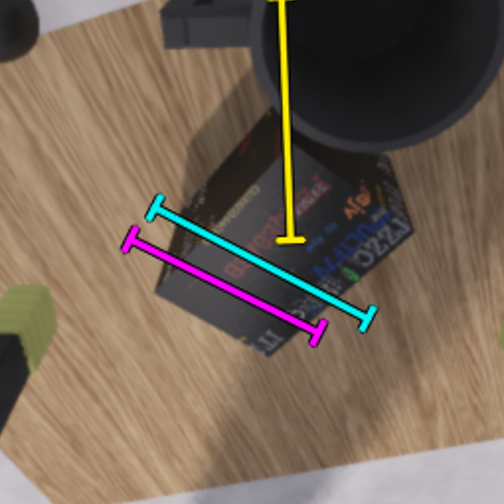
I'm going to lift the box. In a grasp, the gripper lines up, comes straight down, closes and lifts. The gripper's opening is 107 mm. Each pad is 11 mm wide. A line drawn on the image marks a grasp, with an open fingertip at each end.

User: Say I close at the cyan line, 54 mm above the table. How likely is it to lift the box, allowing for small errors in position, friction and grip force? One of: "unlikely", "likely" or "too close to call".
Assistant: likely
